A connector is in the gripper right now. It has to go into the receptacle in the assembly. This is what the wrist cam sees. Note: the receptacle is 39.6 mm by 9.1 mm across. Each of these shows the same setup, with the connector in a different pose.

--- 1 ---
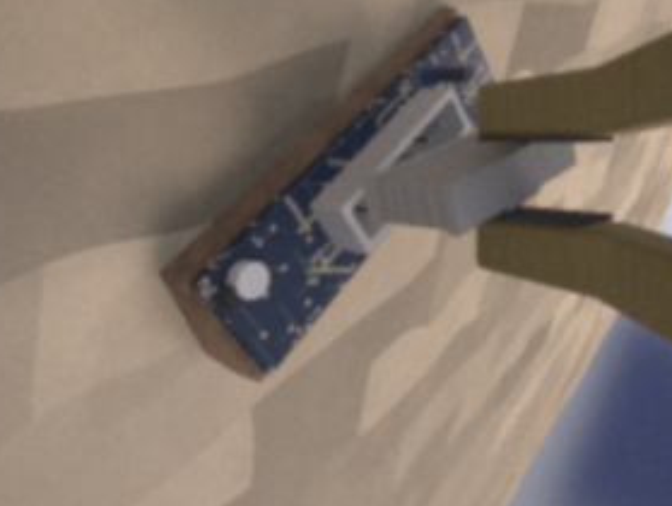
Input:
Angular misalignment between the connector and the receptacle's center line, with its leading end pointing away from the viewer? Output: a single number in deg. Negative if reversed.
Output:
0

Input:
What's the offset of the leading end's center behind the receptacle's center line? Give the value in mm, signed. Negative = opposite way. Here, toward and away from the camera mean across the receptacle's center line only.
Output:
-4.7

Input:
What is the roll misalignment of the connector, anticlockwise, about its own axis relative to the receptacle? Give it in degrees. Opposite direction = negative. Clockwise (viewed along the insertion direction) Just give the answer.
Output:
-22

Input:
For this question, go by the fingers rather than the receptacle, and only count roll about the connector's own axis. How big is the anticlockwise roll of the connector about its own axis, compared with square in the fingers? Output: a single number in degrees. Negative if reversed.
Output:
15

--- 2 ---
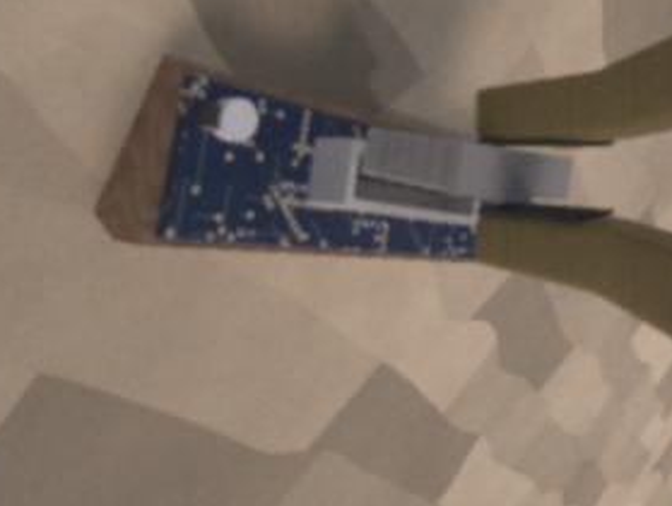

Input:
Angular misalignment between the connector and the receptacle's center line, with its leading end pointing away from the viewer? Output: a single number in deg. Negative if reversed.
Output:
0

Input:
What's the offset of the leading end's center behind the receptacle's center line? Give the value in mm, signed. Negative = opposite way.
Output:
0.8

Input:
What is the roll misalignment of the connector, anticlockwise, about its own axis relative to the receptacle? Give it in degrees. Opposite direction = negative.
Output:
5

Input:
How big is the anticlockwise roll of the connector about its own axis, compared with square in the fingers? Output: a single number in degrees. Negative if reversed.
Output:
-6

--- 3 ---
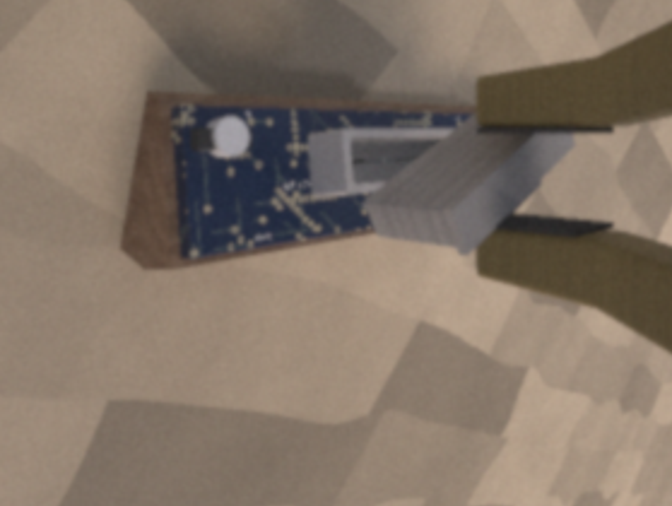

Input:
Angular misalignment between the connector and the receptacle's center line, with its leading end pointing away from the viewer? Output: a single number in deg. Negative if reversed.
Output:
3

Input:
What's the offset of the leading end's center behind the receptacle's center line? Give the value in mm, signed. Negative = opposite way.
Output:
-3.1

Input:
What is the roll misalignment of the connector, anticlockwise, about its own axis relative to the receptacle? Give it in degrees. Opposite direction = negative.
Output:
26

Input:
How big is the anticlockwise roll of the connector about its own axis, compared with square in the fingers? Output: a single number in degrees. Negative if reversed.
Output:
26

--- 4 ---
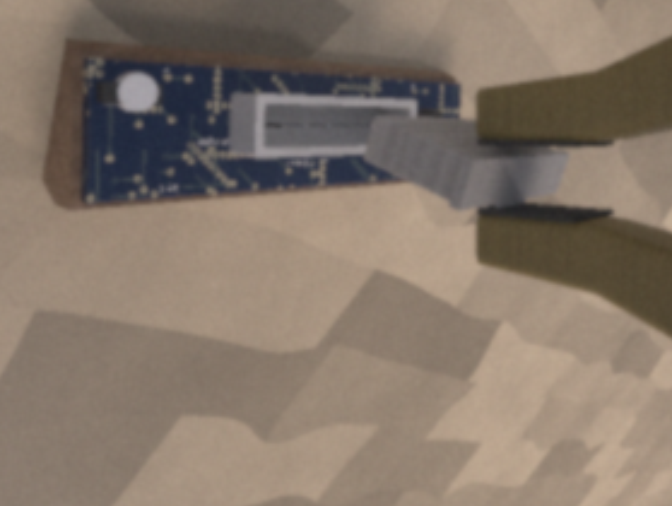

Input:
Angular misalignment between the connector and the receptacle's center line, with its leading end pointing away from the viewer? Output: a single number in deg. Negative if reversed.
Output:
-12

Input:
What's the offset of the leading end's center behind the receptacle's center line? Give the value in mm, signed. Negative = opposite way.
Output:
5.1

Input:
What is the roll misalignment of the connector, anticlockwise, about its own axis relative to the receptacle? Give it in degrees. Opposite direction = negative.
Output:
-3

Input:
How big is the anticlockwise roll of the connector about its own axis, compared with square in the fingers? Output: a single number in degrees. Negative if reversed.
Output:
-1

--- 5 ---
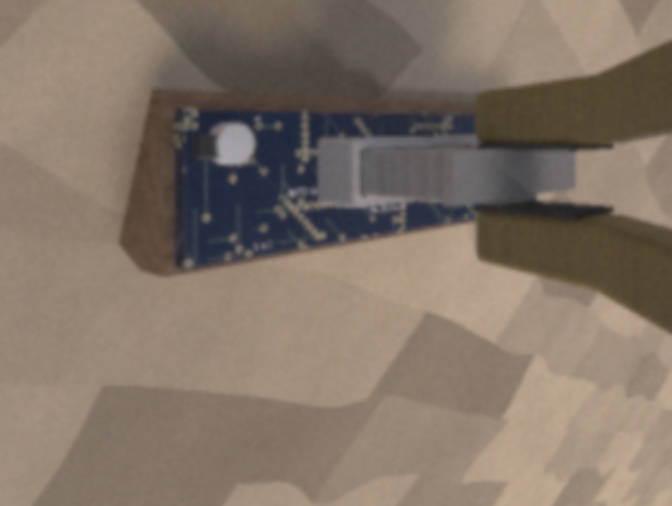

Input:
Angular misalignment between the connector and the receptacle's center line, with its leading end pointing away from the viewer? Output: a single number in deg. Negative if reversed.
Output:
0

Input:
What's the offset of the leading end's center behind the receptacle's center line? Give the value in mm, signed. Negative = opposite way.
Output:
0.0

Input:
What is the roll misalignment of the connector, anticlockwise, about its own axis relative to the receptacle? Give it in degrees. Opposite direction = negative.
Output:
0

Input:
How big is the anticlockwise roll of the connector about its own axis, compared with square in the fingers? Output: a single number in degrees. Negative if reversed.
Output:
0

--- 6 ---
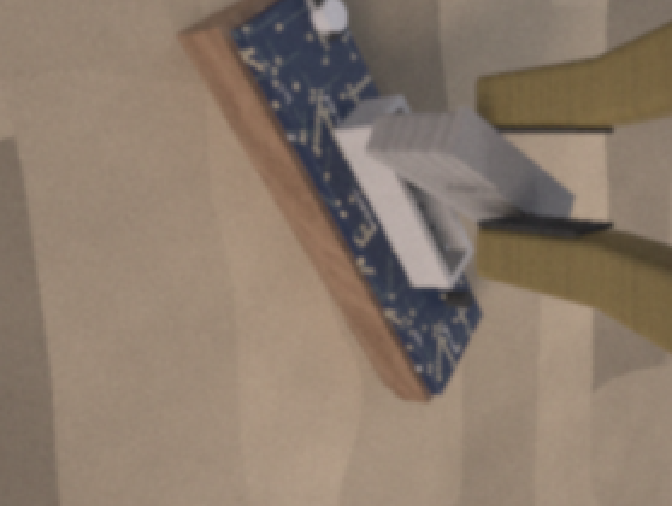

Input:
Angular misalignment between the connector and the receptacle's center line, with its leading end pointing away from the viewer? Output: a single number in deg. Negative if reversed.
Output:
7

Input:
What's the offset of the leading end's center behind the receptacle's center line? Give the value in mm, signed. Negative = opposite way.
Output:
-3.3

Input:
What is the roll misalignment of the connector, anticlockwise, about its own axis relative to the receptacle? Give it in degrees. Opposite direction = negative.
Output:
31

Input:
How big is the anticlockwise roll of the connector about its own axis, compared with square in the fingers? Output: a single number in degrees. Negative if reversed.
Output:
-26

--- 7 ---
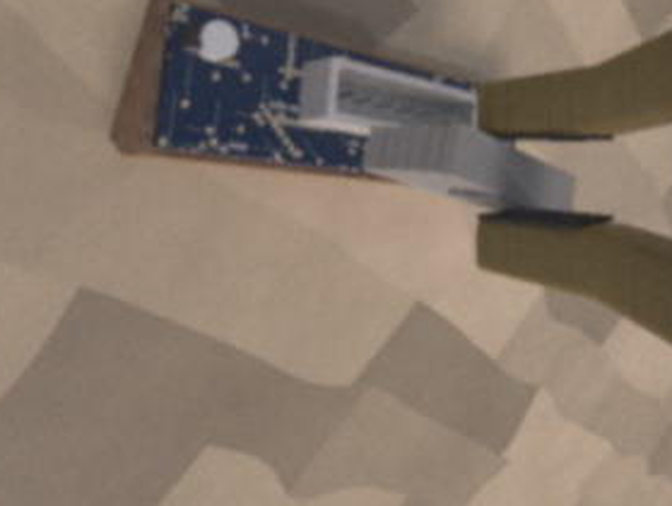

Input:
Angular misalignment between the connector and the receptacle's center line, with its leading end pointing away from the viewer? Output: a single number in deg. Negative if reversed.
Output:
-4

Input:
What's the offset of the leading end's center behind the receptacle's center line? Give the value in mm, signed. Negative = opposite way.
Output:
-1.7

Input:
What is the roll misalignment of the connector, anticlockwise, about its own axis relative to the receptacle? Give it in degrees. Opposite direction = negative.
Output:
-8

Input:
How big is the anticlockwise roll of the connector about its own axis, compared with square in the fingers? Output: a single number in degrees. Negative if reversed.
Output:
-16

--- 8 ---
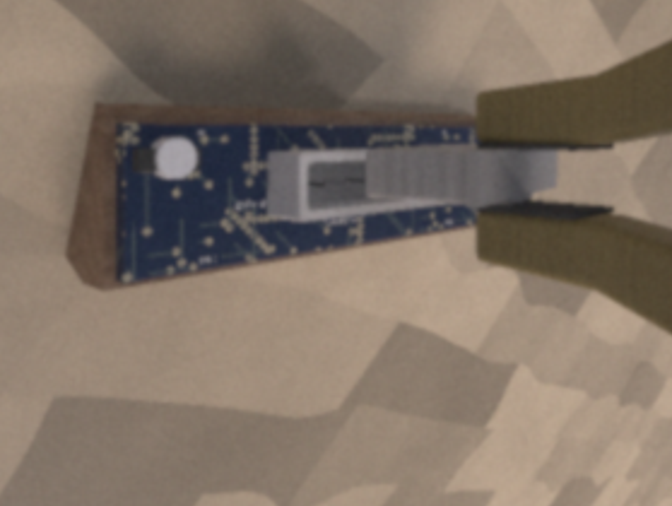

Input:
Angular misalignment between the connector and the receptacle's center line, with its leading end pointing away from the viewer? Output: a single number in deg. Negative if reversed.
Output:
-14

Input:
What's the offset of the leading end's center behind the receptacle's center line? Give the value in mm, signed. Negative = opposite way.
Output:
2.1

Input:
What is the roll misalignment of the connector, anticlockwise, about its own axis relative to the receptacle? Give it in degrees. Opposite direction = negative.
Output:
0

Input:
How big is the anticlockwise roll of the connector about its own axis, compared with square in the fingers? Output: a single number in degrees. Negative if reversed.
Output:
0
